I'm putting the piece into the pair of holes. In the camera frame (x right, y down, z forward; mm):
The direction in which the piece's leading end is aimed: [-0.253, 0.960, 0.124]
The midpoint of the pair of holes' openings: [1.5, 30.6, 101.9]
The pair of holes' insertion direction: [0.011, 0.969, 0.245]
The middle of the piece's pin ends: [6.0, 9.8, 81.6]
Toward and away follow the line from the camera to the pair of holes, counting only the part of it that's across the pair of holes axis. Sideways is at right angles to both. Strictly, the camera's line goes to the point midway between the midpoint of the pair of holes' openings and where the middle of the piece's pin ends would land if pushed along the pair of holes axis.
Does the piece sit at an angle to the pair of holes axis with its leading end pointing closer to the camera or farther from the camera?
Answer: closer

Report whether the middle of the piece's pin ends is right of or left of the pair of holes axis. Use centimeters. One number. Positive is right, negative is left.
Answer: +0.5

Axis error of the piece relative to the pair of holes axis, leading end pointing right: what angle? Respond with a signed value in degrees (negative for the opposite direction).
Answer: -15.0

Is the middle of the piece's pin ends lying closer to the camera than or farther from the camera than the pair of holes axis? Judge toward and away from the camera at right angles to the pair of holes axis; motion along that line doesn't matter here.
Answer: closer
